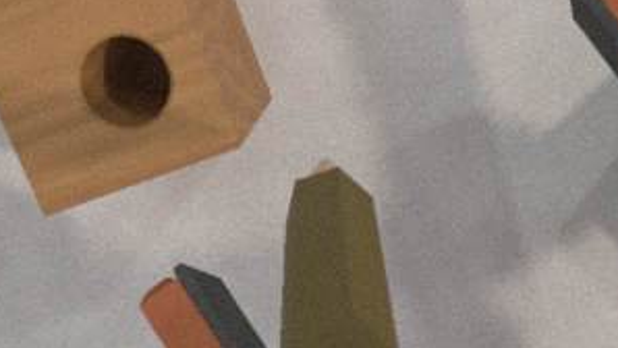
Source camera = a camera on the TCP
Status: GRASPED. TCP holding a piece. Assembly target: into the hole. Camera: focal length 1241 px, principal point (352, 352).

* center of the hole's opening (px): (124, 82)
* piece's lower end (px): (326, 162)
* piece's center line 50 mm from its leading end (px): (334, 300)
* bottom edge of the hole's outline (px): (127, 128)
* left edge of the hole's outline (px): (79, 82)
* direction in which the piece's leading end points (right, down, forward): [-0.03, -0.40, 0.91]
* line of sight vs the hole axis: 15 deg
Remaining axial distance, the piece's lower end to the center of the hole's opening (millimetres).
Unclear from nearly end-on: about 8 to 28 mm. A look from the side would settle it.
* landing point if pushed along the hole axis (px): (333, 137)
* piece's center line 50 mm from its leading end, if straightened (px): (293, 270)
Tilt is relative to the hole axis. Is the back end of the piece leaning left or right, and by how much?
Right, 4°
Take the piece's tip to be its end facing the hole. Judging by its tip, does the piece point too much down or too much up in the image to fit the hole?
up
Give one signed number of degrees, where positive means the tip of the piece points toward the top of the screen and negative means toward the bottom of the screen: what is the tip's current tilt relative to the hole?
3
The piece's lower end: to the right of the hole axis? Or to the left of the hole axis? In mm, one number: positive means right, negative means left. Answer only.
30
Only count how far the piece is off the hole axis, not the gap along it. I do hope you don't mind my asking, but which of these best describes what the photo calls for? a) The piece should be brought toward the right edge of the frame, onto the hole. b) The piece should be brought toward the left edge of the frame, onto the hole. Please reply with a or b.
b
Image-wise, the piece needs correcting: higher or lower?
Higher
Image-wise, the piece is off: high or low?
Low
